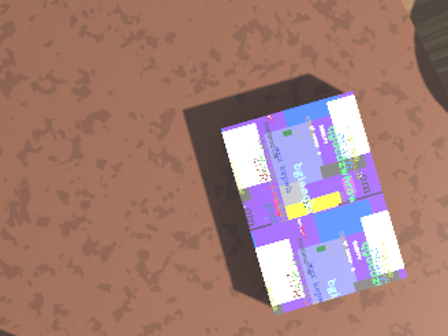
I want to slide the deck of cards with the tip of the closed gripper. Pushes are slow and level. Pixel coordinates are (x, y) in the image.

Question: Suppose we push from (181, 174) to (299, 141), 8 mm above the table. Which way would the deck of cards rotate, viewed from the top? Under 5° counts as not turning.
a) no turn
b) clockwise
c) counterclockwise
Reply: b
